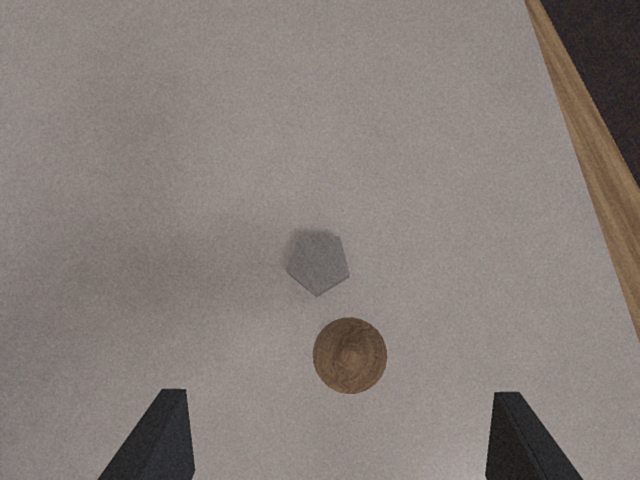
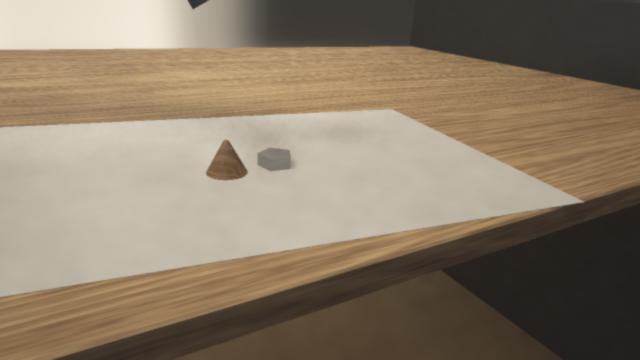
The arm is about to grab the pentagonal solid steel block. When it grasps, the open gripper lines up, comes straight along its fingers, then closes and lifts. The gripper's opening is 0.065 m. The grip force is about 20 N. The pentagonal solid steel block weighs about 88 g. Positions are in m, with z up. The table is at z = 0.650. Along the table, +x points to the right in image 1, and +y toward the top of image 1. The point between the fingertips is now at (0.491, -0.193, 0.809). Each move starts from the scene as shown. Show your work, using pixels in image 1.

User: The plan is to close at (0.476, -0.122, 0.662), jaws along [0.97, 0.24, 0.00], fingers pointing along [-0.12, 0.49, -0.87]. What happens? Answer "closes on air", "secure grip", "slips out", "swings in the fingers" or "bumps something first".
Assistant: Open fingertips: (254, 263) and (366, 235)
Their height above the table: 0.012 m
Way in: clear.
The fingers overlap it by 0.008 m from their tips.
Width at the pads: 0.033 m
Once gripped, the pads press on it head-on.
Weight: about 88 g
Center of mass: (318, 263)
The pads can hold that.
Answer: secure grip

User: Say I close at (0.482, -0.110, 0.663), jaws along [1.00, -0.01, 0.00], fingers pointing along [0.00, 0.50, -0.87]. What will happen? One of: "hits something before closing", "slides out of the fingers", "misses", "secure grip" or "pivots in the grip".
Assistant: Open fingertips: (263, 229) and (378, 229)
Their height above the table: 0.013 m
Way in: clear.
The fingers overlap it by 0.007 m from their tips.
Width at the pads: 0.027 m
Once gripped, the pads press on it about 20° from head-on.
Weight: about 88 g
Center of mass: (318, 263)
The pads can hold that.
Answer: secure grip

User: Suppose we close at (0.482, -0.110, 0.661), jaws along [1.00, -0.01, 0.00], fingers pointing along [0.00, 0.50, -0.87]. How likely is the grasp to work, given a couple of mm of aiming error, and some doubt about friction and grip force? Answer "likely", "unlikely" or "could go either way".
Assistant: Open fingertips: (262, 229) and (377, 229)
Their height above the table: 0.011 m
Way in: clear.
The fingers overlap it by 0.009 m from their tips.
Width at the pads: 0.027 m
Once gripped, the pads press on it about 20° from head-on.
Weight: about 88 g
Center of mass: (318, 263)
The pads can hold that.
Answer: likely

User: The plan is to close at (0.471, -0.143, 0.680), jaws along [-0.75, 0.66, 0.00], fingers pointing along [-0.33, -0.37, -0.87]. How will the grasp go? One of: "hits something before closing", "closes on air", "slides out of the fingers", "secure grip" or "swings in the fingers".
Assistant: Open fingertips: (250, 242) and (344, 326)
Their height above the table: 0.030 m
Way in: clear.
Between the pads: nothing. They close 0.013 m short of it.
Answer: closes on air

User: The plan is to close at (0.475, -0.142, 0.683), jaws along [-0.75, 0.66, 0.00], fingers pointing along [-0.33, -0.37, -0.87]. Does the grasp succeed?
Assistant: Open fingertips: (258, 238) and (353, 322)
Their height above the table: 0.033 m
Way in: clear.
Between the pads: nothing. They close 0.017 m short of it.
Answer: No
